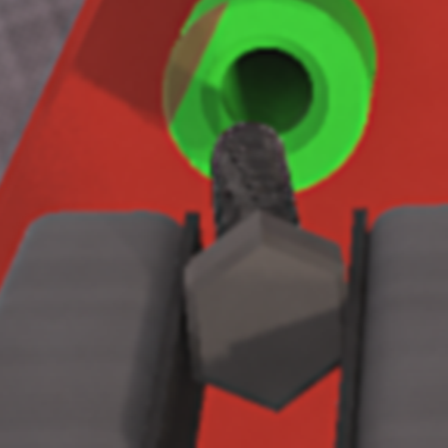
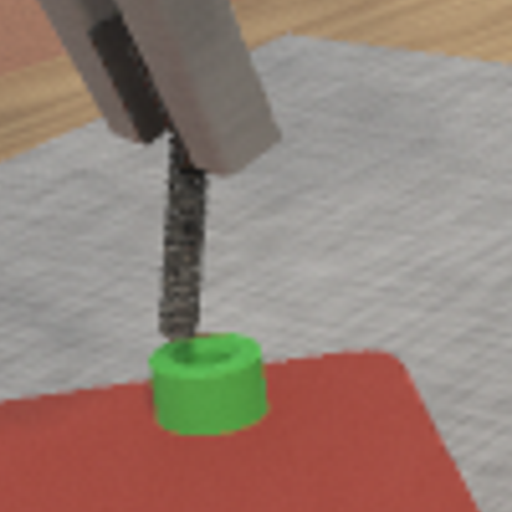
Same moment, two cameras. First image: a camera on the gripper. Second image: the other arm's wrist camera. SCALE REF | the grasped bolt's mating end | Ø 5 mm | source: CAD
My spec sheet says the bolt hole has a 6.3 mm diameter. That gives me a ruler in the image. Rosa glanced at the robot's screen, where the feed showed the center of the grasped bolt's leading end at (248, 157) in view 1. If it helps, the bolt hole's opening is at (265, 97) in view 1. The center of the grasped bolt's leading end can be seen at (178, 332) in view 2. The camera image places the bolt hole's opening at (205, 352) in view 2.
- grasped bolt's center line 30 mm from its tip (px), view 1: (265, 292)
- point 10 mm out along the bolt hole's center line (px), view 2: (195, 276)
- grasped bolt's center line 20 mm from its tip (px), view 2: (188, 181)
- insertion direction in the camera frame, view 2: [0.05, 0.89, 0.45]
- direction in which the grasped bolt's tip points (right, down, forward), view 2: [-0.13, 0.87, 0.48]
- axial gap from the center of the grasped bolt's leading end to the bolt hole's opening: 3.3 mm
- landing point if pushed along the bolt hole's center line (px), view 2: (181, 357)
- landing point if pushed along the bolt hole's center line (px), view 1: (253, 140)

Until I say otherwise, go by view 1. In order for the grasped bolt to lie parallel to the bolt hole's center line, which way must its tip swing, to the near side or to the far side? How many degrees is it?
near side, 9 deg

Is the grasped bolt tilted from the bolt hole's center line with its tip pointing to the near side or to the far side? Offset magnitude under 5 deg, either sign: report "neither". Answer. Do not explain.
far side

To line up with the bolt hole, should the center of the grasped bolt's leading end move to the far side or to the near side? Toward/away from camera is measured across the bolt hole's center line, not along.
near side

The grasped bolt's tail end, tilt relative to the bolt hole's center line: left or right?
right

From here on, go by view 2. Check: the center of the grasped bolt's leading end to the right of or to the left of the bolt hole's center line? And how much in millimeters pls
left, 3.0 mm

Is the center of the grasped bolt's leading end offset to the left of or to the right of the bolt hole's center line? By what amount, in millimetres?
left, 3.0 mm
